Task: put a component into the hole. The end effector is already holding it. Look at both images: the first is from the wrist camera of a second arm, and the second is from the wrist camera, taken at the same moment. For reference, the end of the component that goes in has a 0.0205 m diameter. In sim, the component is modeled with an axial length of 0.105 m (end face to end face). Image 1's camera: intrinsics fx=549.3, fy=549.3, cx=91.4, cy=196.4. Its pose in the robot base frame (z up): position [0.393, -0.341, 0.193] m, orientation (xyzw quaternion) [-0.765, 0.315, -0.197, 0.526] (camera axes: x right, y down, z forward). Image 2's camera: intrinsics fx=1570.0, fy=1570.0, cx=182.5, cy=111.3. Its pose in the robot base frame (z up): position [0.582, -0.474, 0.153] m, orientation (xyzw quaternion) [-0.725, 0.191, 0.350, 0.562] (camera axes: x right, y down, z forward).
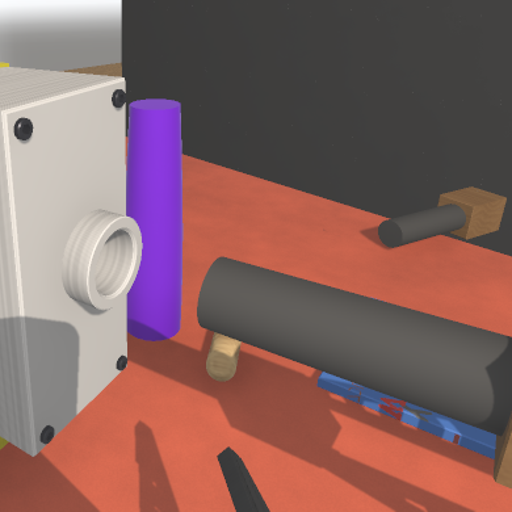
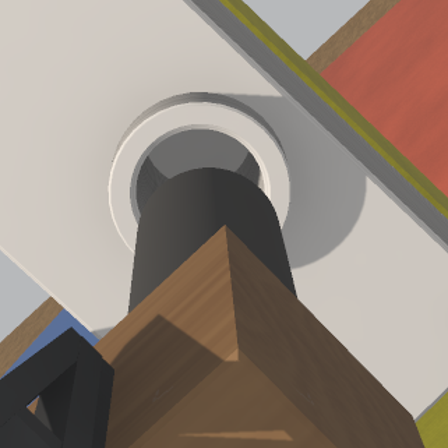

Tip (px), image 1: (213, 292)
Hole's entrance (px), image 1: (117, 263)
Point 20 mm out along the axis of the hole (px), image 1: (174, 282)
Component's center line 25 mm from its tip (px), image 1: (305, 321)
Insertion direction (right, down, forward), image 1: [-0.80, -0.20, 0.56]
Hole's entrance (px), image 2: (200, 193)
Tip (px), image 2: (208, 237)
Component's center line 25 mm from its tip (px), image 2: (212, 288)
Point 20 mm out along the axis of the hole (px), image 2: (201, 223)
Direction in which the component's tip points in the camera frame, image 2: [0.00, -0.18, 0.98]
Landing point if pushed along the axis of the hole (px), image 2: (205, 187)
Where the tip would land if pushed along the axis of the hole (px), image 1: (119, 261)
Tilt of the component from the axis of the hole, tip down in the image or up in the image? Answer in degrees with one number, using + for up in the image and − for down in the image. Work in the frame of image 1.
0
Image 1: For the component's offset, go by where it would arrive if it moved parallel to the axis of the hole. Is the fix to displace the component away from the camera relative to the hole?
No
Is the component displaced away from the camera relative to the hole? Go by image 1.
Yes
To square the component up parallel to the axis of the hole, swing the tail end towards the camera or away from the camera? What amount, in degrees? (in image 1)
0°
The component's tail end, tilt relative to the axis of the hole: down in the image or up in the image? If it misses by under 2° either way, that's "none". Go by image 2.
none
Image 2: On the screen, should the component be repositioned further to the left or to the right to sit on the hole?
It should be repositioned further to the left.
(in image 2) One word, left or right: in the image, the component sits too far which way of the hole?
right
